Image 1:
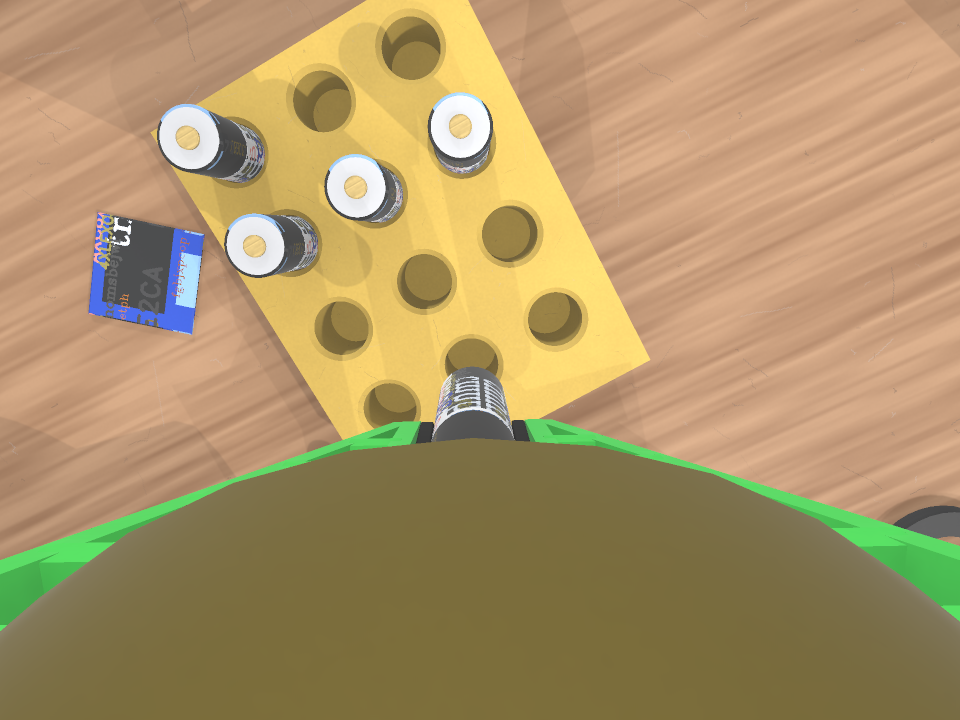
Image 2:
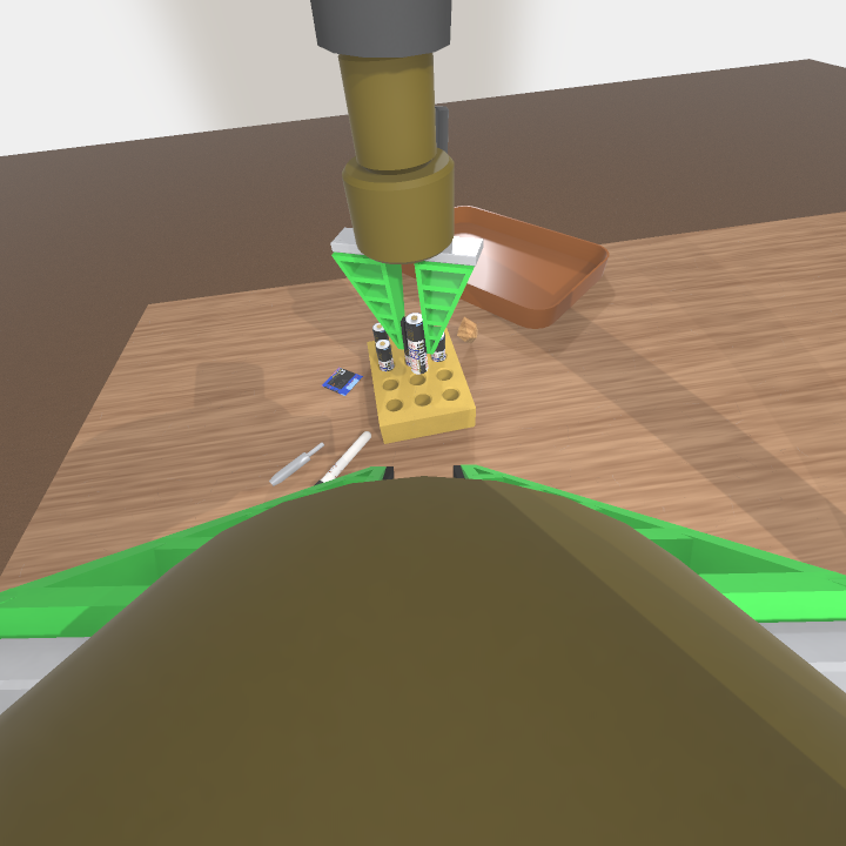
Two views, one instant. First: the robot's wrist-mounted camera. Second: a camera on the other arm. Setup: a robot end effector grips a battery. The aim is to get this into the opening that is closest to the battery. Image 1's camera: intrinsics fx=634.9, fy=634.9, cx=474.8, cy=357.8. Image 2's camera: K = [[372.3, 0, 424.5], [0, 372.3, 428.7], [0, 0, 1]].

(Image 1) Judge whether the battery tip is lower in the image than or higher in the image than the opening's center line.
Higher
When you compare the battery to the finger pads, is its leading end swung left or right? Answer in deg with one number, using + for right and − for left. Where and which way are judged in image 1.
0
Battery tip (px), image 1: (472, 397)
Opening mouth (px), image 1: (471, 365)
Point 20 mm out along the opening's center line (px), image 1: (471, 382)
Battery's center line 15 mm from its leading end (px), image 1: (472, 417)
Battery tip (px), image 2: (419, 368)
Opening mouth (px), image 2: (422, 398)
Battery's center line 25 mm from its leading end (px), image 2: (417, 345)
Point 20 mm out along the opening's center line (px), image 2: (420, 383)
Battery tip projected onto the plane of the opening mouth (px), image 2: (422, 398)
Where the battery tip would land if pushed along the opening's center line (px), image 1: (471, 362)
